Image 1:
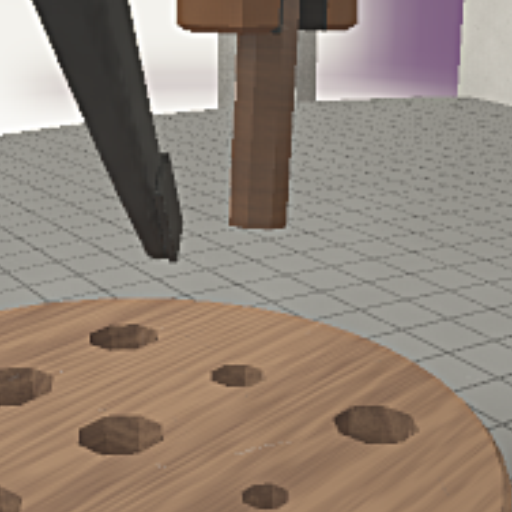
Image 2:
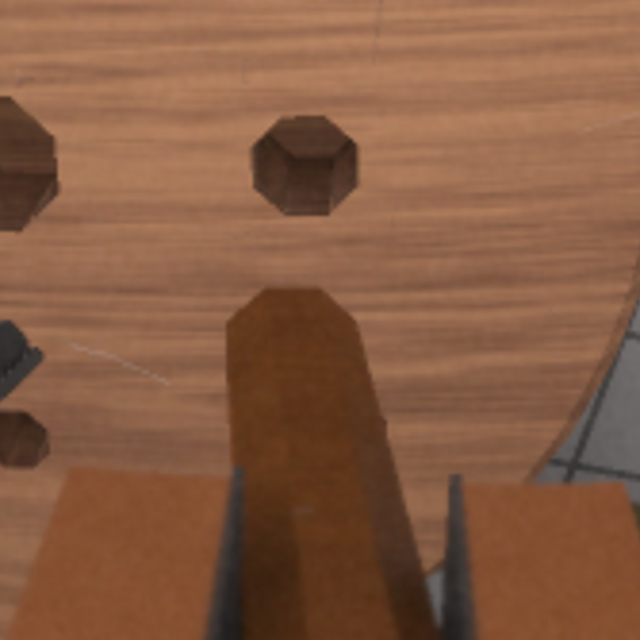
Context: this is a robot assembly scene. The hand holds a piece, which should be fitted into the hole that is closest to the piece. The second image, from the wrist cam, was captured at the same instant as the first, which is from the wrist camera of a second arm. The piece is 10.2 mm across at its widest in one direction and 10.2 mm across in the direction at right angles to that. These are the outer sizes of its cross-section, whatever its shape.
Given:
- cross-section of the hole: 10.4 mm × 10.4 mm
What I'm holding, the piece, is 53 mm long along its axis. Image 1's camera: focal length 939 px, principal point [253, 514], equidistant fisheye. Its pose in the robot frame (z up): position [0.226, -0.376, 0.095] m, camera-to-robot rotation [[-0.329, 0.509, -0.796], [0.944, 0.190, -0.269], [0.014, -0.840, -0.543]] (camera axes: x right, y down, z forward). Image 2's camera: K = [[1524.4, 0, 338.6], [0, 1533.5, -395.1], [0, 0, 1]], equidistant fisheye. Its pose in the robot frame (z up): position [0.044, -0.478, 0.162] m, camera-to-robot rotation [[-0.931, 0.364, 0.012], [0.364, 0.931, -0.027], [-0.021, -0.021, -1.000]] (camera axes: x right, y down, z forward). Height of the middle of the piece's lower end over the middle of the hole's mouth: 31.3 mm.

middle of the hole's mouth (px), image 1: [237, 375]
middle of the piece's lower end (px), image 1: [257, 224]
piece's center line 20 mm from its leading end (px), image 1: [262, 115]
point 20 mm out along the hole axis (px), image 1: [238, 278]
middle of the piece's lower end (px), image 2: [291, 345]
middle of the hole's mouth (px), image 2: [305, 166]
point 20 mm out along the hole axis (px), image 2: [295, 244]
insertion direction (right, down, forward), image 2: [0.02, 0.02, 1.00]
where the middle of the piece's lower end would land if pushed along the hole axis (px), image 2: [307, 206]
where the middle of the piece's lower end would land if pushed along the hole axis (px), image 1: [254, 381]

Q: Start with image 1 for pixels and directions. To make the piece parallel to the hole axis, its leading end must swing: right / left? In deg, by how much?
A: 2° right

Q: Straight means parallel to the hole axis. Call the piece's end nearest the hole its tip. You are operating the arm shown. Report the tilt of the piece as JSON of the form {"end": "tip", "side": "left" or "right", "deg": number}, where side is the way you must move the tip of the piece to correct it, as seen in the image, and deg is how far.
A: {"end": "tip", "side": "right", "deg": 2}

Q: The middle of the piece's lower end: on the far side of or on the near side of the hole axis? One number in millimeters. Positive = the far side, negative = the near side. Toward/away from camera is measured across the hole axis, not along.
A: -2.6

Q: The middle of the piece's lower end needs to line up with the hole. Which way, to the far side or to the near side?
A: far side

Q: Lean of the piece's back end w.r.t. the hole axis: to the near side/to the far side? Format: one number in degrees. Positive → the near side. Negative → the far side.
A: -6

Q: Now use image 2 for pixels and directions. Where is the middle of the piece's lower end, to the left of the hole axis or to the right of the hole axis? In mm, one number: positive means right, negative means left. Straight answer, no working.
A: 0.7

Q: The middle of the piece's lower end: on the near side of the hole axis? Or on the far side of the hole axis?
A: far side

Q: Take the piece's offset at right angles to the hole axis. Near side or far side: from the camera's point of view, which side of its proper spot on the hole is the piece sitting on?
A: Far side

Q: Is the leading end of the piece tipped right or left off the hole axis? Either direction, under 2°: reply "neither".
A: left

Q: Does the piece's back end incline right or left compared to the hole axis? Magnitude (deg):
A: 6° right
